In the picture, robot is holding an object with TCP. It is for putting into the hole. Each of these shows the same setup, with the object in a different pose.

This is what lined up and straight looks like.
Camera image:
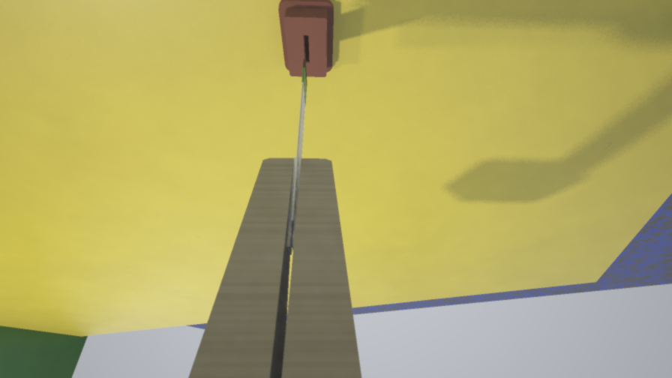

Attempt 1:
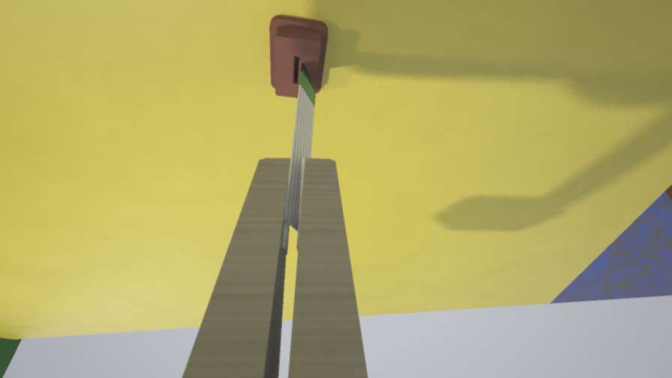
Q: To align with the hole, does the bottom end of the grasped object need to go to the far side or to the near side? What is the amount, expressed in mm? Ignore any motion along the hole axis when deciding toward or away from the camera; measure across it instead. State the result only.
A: 0.3 mm to the near side
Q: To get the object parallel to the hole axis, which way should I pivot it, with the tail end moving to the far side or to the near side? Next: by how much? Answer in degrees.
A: 1 deg to the far side
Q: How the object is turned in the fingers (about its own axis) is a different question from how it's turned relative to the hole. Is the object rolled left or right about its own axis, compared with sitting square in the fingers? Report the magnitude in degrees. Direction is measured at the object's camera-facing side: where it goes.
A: 25 deg left

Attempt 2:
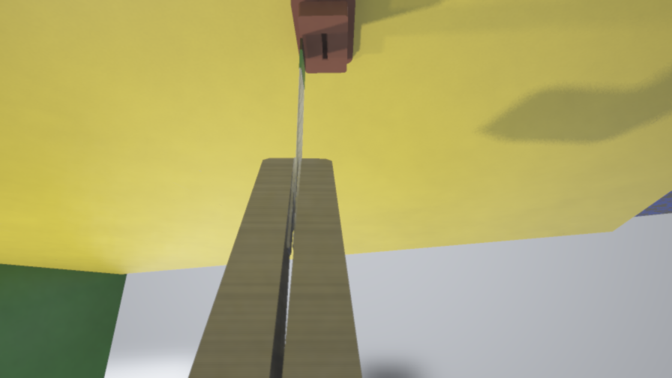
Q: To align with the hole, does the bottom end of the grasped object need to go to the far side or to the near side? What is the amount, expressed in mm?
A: 0.5 mm to the near side
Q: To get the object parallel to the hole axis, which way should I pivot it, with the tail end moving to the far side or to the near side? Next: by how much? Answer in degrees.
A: 0 deg
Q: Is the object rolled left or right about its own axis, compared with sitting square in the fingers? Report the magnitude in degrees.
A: 2 deg left

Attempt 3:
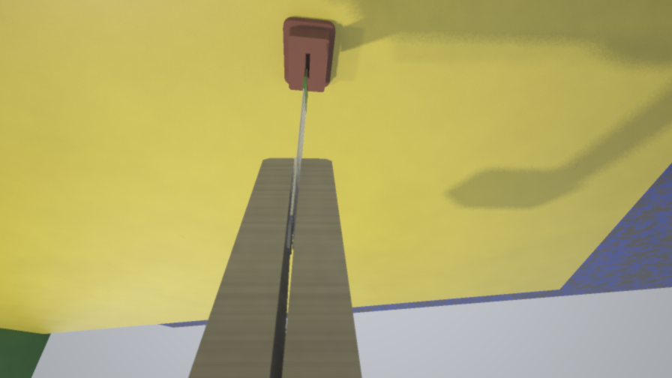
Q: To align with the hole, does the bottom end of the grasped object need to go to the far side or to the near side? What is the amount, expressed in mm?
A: 2.7 mm to the far side
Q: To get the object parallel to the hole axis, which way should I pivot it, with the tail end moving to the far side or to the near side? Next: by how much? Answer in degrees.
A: 6 deg to the far side
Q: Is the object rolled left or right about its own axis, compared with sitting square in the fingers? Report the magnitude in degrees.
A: 0 deg

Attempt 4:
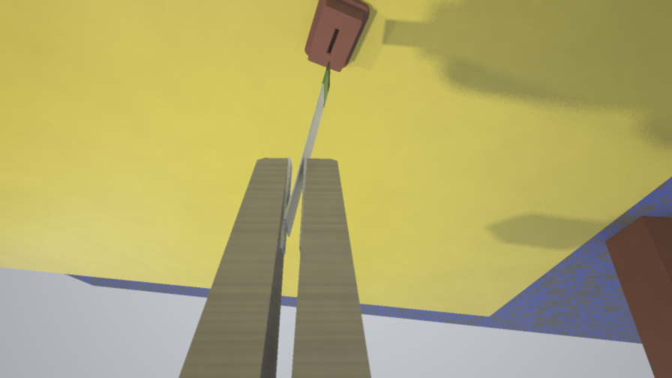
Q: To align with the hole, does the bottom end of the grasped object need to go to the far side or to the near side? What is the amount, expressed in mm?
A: 1.1 mm to the far side
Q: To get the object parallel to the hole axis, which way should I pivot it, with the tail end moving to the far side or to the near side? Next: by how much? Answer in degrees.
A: 0 deg
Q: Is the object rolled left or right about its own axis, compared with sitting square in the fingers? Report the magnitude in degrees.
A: 0 deg

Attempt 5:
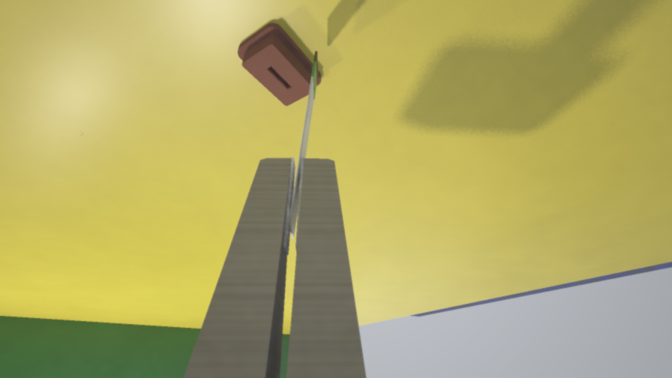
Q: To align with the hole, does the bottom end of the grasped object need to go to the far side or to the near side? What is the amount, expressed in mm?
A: 8.6 mm to the far side
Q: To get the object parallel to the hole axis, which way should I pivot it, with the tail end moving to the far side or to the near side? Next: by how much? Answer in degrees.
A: 3 deg to the near side
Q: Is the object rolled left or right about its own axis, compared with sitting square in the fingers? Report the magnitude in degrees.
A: 0 deg

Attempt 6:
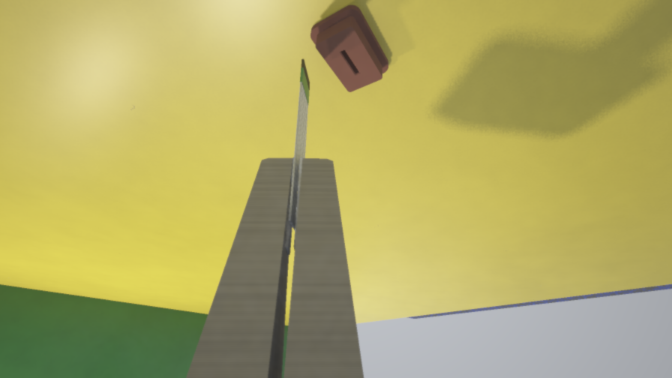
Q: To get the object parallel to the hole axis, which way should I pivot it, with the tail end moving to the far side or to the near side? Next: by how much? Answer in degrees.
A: 3 deg to the far side
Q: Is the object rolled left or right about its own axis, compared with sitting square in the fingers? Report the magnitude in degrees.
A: 9 deg left

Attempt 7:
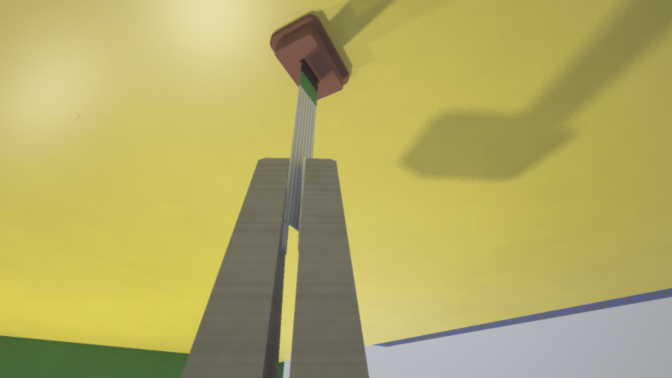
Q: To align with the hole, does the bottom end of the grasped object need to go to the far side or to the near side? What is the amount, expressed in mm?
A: 0.0 mm
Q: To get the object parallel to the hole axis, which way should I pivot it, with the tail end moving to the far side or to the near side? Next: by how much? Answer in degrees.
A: 0 deg
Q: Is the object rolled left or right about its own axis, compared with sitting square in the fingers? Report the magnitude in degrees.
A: 29 deg left
